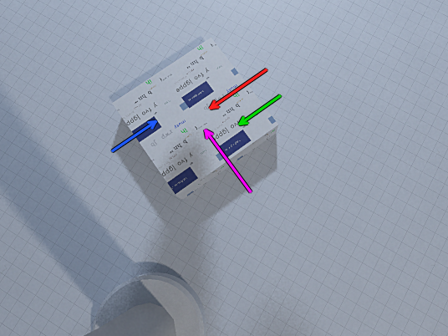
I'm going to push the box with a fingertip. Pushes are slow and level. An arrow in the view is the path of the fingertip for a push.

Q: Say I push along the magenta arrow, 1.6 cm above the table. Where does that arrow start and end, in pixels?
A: From (250, 191) to (205, 130)

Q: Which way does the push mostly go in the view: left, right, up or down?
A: up

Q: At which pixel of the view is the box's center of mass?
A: (196, 118)

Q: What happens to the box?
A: It slides along with almost no turn.
